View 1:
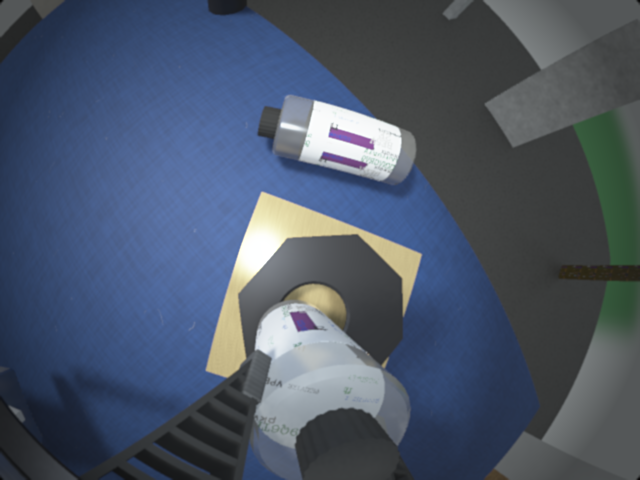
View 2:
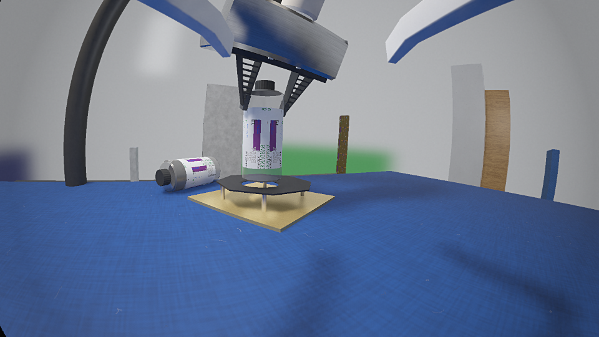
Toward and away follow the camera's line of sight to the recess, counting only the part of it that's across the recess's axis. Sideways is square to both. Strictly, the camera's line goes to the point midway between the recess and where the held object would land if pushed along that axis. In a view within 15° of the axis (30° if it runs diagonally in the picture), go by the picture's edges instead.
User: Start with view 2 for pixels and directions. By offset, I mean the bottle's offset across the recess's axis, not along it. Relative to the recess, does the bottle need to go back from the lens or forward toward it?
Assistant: Back from the lens, 15 mm.
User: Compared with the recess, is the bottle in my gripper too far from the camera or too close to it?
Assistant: It's too close to the camera.
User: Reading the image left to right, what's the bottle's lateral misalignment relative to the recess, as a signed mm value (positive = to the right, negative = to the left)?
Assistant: +2 mm
